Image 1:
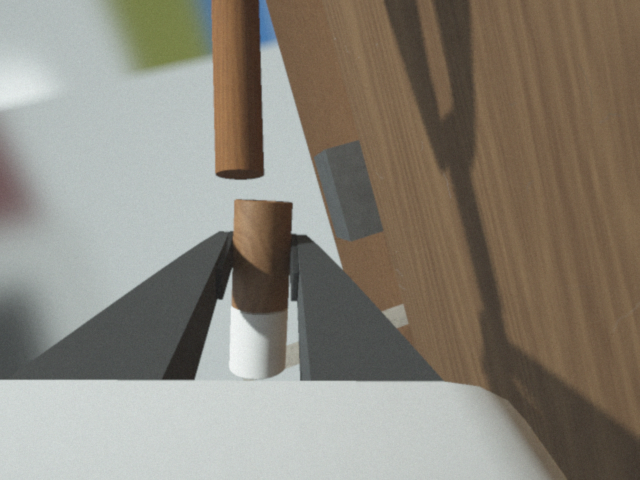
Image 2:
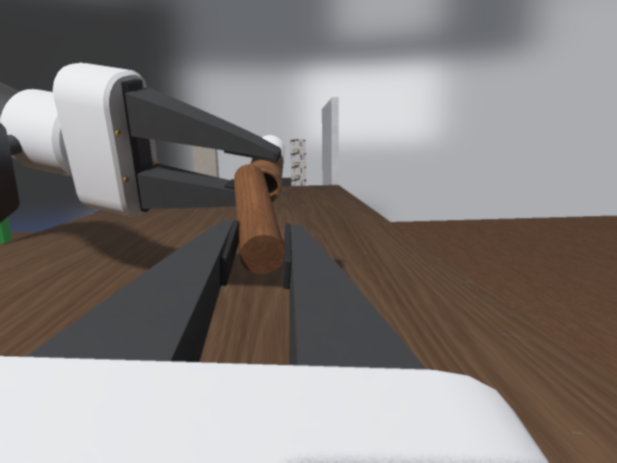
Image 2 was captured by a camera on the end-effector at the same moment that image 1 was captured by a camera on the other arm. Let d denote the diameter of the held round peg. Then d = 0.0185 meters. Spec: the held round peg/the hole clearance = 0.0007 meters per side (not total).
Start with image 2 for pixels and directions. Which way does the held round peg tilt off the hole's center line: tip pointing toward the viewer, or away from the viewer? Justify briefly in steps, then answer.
Tip at (249, 178)
50 mm back along its center line: (255, 213)
If it were straight, that would be at (237, 219)
The difference has a component of 9.2 px toward the viewer
At about 1.74 px/mm, that's 9.2 / 1.74 = 5.3 mm
Its tail end leans asin(5.3 / 50) = 6° that way, so its tip points away from the viewer
So: Away
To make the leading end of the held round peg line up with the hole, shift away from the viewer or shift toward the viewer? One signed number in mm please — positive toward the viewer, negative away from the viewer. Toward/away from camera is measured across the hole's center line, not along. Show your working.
Image 2: tip at (249, 178), hole at (262, 186)
Image 1: tip at (240, 174), hole at (263, 200)
Let g be the gap along the axis, d the offset away from image 2's camera, and s the offset to the right in image 2
s ≈ -9.2 mm
In image 2 it looks -2.9 mm out along the axis: 0.43 g + 0.9 d + 0.04 s = -2.9
In image 1 it looks 9.4 mm out along the axis: 1.0 g - 0.01 d + 0.02 s = 9.4
Solving: g = 9.5 mm, d = -7.4 mm
So: -7.4
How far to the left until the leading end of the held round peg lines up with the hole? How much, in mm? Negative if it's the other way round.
-9.2
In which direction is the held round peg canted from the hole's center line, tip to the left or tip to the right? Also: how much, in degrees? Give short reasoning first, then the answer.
Tip at (249, 178)
50 mm back along its center line: (255, 213)
If it were straight, that would be at (237, 219)
The difference has a component of 16.1 px to the right
At about 2.04 px/mm, that's 16.1 / 2.04 = 7.9 mm
Its tail end leans asin(7.9 / 50) = 9° that way, so its tip points to the left
So: Left, 9 degrees
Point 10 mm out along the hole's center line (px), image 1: (264, 175)
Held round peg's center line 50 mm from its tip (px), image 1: (236, 48)
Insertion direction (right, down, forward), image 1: [-0.05, 0.99, 0.11]
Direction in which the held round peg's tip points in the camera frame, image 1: [0.04, 1.00, -0.06]
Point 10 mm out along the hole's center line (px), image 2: (261, 193)
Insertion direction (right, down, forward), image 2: [-0.01, -0.52, 0.85]
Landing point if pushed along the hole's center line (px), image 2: (251, 172)
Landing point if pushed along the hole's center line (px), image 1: (239, 199)
